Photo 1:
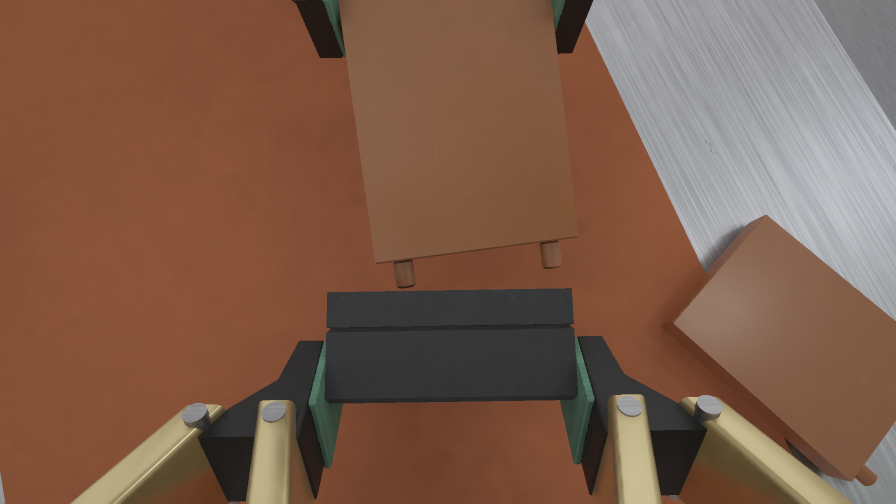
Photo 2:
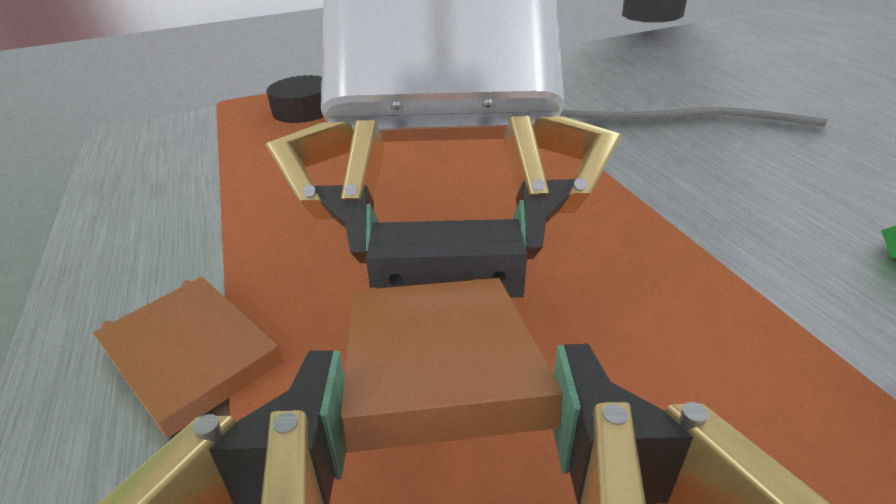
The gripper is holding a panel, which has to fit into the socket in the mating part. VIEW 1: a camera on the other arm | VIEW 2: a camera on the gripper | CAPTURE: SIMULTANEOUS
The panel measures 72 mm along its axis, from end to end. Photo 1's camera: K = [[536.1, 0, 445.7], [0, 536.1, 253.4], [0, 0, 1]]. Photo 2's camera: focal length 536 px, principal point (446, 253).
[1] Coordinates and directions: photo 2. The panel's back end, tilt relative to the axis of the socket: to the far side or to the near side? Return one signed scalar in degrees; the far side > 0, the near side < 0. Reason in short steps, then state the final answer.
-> If it were straight, the panel would be seen about 39° from end-on
It's seen about 24° from end-on
Its back end leans 39 - 24 = 15° to the near side, so its leading end points to the far side
So: -15

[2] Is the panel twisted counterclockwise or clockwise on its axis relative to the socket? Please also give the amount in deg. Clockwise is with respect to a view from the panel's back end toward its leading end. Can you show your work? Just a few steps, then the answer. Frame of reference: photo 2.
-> Across its leading end, its midline runs from (366, 294) to (484, 283)
Matched to the socket, that would run from (366, 294) to (484, 283)
So it's rolled about 0°
So: 0°

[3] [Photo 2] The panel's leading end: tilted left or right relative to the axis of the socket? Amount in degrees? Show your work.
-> Leading end at (425, 288)
50 mm back along its center line: (443, 368)
If it were straight, that would be at (422, 407)
The difference has a component of 20.6 px right
At about 3.88 px/mm, that's 20.6 / 3.88 = 5.3 mm
Its back end leans asin(5.3 / 50) = 6° that way, so its leading end points left
So: 6° left

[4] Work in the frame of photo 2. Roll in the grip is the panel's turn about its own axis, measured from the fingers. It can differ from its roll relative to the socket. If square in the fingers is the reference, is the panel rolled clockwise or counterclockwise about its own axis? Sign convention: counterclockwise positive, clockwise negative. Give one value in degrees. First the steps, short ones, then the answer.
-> Across its leading end, its midline runs from (366, 294) to (484, 283)
Square in the fingers, that would run from (366, 293) to (484, 284)
So it's rolled about 1° counterclockwise
So: 1
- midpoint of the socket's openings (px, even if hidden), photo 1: (449, 294)
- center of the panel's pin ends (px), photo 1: (479, 277)
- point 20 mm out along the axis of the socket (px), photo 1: (448, 213)
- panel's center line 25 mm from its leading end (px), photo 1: (466, 174)
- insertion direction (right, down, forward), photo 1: [0.02, 0.98, -0.19]
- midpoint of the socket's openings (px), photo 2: (447, 278)
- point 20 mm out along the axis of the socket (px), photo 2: (448, 317)
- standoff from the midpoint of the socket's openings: 4.2 mm
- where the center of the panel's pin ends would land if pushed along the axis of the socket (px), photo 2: (426, 281)
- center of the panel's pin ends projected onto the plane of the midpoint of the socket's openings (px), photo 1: (479, 294)

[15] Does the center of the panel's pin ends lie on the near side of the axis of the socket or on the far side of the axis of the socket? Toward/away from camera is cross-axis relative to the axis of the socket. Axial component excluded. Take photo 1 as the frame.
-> far side

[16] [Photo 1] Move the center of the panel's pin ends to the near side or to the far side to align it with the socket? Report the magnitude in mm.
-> 1.3 mm to the near side

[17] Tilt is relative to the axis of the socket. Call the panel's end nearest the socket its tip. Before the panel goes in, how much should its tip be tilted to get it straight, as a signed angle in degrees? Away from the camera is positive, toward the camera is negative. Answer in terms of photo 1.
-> -15°

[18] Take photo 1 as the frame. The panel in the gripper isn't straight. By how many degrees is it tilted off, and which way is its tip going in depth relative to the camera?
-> 15°, tip away from the camera
